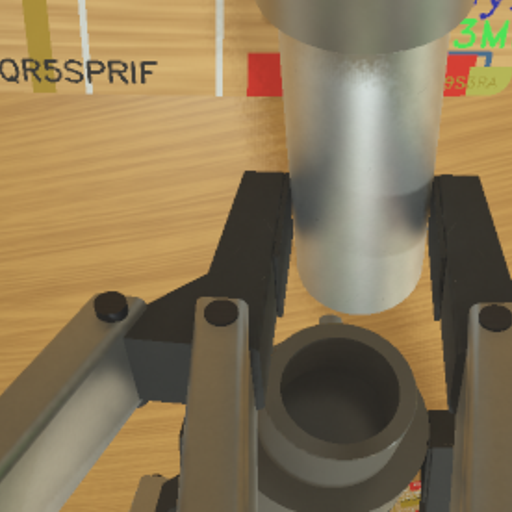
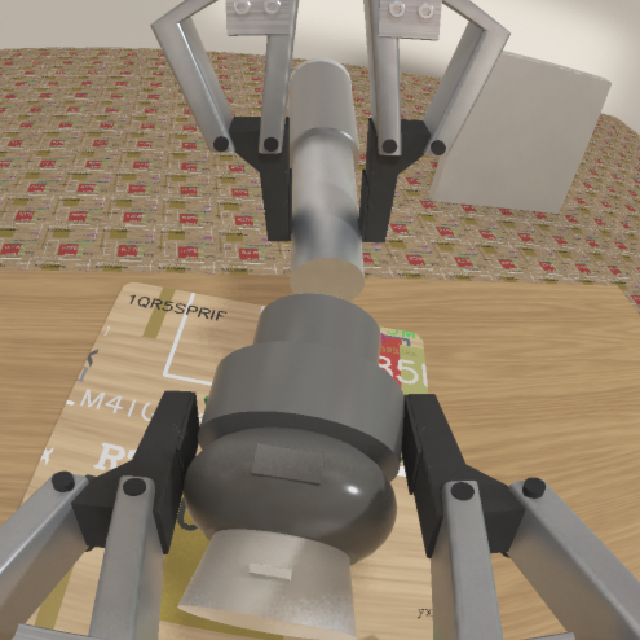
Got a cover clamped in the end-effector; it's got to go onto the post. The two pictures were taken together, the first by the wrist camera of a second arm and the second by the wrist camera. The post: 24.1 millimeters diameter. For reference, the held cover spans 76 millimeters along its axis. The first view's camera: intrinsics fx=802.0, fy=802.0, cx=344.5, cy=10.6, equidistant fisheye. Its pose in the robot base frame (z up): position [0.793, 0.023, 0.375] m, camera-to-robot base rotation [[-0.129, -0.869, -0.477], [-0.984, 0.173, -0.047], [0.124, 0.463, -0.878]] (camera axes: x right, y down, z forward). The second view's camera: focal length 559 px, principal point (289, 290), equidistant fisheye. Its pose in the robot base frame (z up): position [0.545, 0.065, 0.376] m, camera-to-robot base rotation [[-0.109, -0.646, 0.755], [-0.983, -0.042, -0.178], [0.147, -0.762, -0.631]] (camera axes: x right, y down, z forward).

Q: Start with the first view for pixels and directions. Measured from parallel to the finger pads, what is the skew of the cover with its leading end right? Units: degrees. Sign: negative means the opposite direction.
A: 8
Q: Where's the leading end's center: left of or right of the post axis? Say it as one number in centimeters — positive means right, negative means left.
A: -0.37
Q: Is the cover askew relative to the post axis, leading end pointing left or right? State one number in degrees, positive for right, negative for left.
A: 8
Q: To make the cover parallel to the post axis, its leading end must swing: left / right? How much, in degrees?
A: 8° left
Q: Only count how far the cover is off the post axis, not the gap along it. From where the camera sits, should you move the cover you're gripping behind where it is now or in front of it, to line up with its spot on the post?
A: Behind
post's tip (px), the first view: (359, 261)
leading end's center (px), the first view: (340, 389)
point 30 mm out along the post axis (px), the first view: (358, 334)
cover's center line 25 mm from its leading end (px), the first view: (326, 429)
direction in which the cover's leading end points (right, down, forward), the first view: [0.14, -0.77, -0.62]
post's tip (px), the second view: (327, 283)
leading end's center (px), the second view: (319, 332)
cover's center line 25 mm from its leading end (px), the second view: (305, 415)
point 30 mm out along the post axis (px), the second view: (329, 362)
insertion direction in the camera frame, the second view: [0.02, -0.77, 0.64]
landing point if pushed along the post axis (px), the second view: (318, 252)
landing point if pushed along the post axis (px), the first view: (339, 323)
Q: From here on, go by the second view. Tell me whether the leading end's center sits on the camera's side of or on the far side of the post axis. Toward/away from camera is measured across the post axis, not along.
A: camera's side
